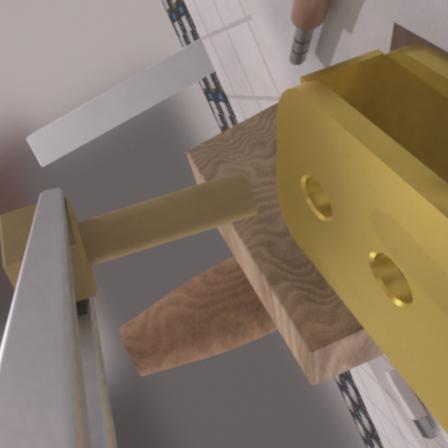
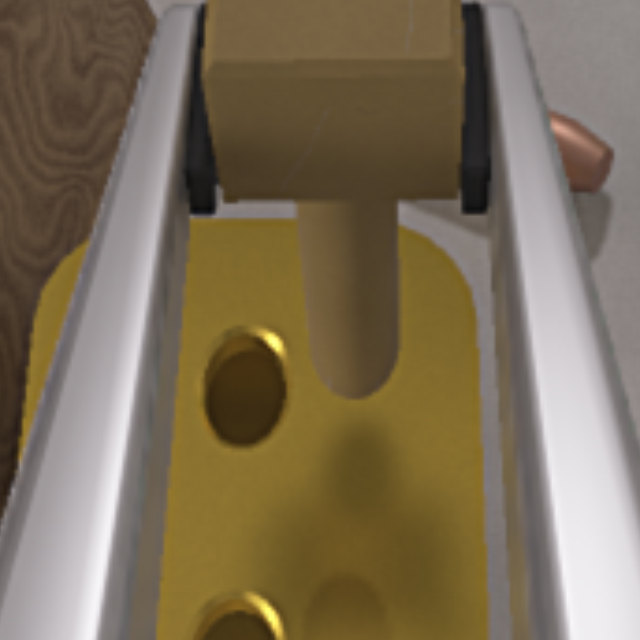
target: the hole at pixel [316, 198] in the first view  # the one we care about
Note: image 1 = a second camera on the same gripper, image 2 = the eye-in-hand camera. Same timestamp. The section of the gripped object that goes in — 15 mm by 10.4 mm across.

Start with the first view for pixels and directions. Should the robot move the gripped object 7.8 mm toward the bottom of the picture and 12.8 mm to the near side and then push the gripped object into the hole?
Not yet. That move goes the wrong way. Tilt the gripped object's rear end 2° toward the bottom of the picture and 3° to the near side, pivoting on its tip. Move the gripped object 7.8 mm toward the bottom of the picture and 12.8 mm to the far side. Then guide it straight in.
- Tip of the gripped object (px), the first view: x=246, y=193
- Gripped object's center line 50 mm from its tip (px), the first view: x=71, y=247
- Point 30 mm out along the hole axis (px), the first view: x=219, y=232
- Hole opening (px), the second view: x=244, y=386
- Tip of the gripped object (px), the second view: x=354, y=340
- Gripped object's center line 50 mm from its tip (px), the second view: x=340, y=90
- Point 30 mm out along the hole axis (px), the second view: x=224, y=285
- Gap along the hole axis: 22.6 mm
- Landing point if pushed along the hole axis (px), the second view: x=357, y=411
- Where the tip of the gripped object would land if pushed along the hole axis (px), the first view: x=325, y=165
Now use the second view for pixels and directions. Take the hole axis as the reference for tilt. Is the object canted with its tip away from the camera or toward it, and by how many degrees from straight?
Tip toward the camera, 4°
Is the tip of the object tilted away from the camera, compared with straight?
No
